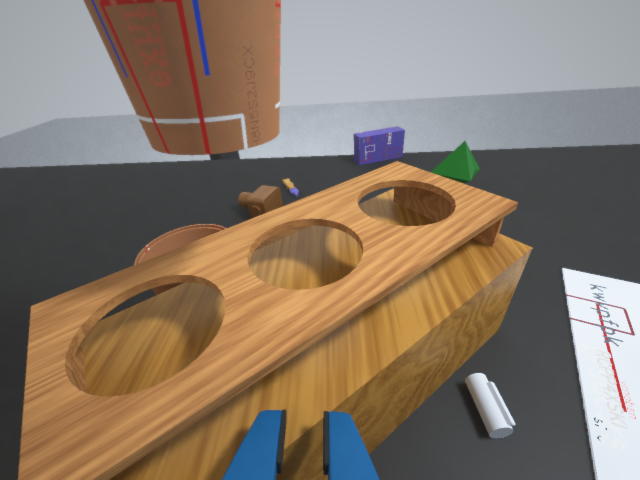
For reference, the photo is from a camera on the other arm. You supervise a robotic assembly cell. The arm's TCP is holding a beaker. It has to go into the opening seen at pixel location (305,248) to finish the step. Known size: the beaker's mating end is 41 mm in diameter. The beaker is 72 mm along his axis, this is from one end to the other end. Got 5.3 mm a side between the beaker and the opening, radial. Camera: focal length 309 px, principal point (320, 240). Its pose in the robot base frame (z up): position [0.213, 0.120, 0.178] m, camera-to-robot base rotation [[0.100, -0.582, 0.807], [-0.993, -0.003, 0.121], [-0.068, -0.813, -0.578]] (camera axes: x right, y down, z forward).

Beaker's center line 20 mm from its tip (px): (203, 67)
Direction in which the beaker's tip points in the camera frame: [0.03, 0.84, 0.54]
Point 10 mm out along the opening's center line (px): (303, 230)
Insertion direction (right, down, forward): [0.07, 0.81, 0.58]
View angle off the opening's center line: 53°
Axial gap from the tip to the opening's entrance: 53.9 mm
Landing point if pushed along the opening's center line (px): (250, 260)
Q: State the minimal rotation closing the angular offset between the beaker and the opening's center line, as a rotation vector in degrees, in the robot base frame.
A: [-2, -3, 0]
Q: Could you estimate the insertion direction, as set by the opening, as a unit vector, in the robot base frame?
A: [0.00, 0.00, -1.00]
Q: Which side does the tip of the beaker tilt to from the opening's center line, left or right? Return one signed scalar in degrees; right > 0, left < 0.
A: -2
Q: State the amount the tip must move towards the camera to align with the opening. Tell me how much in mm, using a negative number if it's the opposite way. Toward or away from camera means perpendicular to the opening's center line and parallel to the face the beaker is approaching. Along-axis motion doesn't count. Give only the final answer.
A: -1.1
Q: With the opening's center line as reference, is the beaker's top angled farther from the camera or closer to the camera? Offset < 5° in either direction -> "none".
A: none
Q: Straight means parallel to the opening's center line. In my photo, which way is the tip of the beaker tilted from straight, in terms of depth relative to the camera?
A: Toward the camera
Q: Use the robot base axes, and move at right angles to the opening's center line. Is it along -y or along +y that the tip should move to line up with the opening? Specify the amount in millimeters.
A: 23.1 mm -y
